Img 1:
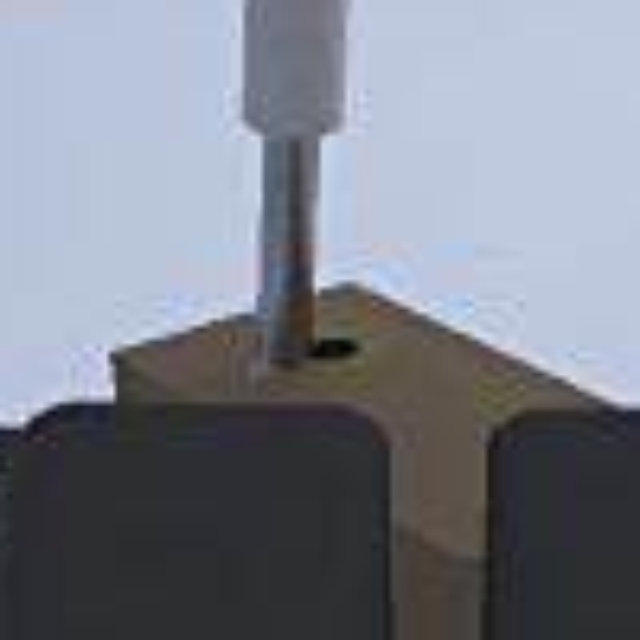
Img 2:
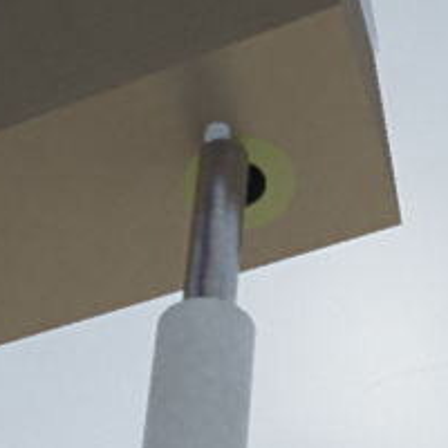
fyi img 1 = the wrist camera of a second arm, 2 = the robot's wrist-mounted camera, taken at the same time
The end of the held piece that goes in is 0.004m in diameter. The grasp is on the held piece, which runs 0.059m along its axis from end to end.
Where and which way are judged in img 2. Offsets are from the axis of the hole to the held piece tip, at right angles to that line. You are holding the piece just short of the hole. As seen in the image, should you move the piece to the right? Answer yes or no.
Yes
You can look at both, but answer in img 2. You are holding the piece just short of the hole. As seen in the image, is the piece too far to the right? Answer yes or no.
No
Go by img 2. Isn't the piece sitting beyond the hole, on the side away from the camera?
No
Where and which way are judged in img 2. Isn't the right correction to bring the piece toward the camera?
No
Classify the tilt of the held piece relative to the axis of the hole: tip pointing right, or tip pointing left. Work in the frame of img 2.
Right
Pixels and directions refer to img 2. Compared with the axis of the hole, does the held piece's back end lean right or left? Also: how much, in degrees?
Left, 5°
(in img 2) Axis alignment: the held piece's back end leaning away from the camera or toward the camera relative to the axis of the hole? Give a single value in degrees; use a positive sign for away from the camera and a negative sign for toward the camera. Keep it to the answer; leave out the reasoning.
7
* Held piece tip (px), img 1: (283, 358)
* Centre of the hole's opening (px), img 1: (327, 351)
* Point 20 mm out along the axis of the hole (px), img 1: (299, 83)
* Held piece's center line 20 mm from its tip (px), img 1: (294, 93)
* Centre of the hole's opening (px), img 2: (238, 184)
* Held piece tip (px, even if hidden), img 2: (224, 152)
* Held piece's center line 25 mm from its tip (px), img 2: (198, 409)
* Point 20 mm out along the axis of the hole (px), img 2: (245, 359)
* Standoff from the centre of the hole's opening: 0 mm
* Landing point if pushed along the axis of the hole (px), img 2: (224, 148)
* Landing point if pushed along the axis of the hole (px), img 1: (283, 364)
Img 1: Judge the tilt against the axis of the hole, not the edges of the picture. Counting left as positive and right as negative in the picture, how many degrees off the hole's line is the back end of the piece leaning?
-8°
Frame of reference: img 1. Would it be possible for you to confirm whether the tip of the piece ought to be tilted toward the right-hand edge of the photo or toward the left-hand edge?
It ought to be tilted toward the right-hand edge.
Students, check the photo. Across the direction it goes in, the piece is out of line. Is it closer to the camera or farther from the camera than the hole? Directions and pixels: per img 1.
Closer
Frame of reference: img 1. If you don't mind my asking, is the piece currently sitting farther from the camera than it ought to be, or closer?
closer
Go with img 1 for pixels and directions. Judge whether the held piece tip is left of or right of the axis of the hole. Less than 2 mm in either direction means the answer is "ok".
Left
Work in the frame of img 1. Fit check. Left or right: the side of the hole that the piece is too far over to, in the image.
Left
